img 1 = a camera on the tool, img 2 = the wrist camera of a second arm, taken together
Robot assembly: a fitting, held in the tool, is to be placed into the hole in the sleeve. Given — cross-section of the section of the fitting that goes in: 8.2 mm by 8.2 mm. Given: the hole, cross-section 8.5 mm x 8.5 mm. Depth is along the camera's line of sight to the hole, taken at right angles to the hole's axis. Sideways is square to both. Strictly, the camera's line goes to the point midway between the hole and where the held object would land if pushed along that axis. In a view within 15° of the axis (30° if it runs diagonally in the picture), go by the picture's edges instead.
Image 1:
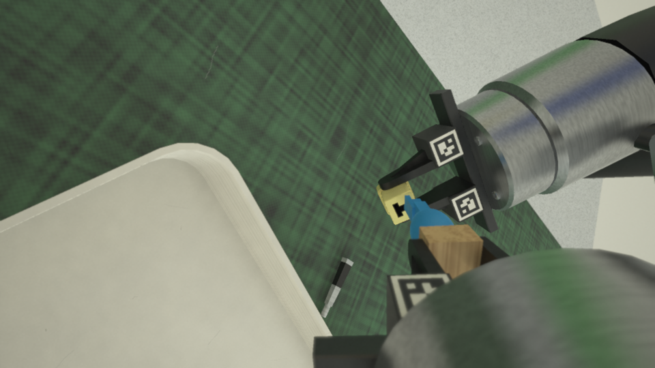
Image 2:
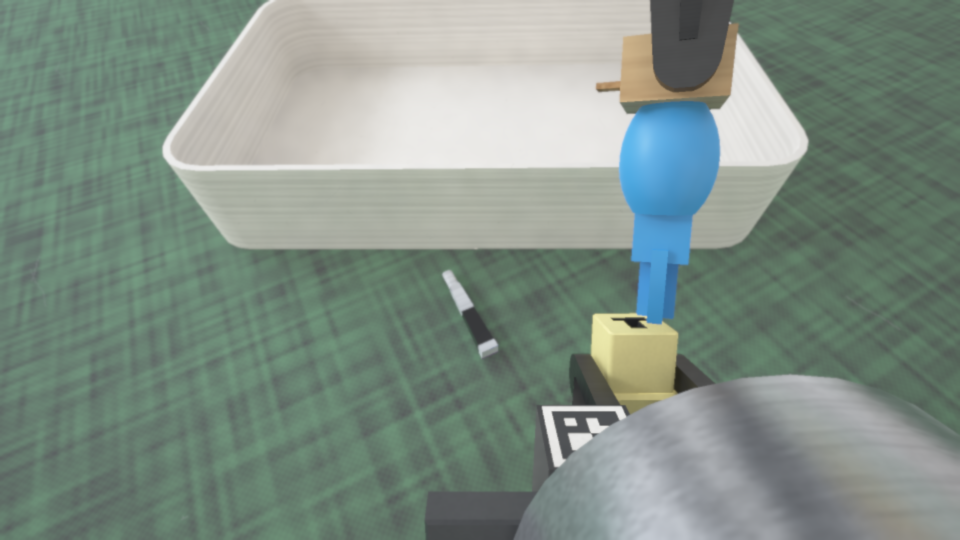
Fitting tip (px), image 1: (411, 201)
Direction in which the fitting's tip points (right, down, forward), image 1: [0.02, -0.33, 0.94]
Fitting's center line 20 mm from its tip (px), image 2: (661, 233)
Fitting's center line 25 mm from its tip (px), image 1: (425, 222)
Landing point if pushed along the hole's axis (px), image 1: (410, 199)
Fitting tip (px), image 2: (654, 319)
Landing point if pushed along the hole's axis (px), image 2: (653, 330)
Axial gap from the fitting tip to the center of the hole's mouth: 3 mm
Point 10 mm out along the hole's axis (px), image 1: (406, 216)
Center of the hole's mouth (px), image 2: (633, 322)
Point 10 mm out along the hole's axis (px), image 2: (635, 283)
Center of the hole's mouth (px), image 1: (402, 208)
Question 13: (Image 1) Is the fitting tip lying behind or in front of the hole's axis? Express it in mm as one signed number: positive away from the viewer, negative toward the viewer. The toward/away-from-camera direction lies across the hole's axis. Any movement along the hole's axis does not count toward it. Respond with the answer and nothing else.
-2
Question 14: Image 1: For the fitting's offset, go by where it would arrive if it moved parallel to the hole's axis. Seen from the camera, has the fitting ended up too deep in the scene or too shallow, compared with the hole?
Too shallow
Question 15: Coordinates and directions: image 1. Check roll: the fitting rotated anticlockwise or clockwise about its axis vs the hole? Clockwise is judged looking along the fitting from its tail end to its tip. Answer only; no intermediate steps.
Clockwise
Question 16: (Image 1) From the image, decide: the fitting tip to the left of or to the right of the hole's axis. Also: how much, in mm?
Right, 6 mm
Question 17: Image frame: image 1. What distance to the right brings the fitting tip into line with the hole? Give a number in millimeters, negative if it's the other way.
-6
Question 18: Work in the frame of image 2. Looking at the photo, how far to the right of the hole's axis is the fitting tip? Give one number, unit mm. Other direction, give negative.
5
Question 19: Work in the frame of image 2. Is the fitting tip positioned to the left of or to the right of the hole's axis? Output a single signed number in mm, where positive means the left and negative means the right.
-5
